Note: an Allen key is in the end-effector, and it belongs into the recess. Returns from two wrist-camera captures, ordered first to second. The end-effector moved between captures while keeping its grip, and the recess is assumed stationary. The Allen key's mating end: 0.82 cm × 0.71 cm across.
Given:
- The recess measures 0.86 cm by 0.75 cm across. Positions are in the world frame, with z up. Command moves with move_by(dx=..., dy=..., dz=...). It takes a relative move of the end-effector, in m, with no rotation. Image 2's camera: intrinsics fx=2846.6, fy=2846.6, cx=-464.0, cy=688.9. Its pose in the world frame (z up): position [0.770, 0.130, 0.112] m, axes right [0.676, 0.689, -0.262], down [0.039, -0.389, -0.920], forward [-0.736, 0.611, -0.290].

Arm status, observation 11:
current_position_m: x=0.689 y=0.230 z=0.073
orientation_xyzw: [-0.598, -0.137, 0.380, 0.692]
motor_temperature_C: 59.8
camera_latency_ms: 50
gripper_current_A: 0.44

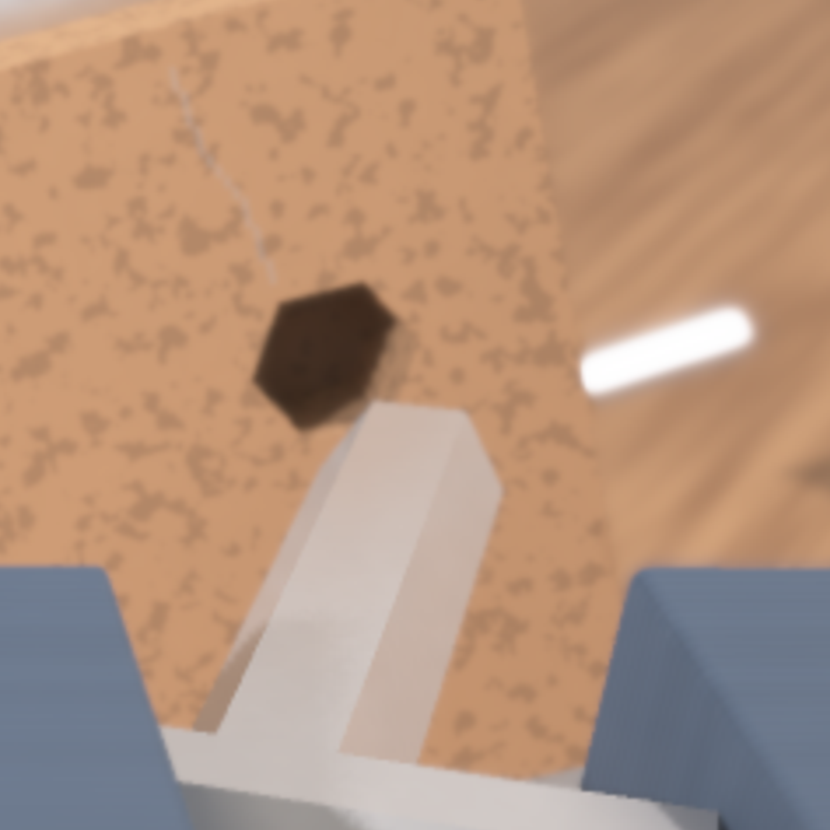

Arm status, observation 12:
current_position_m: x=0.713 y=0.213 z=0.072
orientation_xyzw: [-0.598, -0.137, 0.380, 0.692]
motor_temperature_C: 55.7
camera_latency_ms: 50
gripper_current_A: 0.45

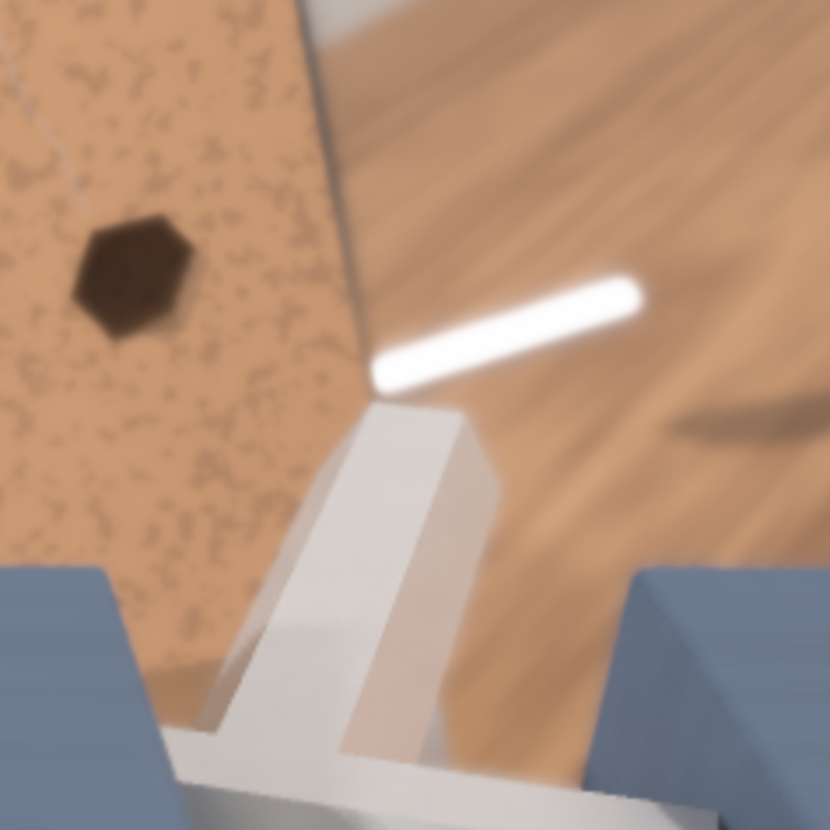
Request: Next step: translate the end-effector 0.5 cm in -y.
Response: move_by(dx=0.000, dy=-0.005, dz=0.000)
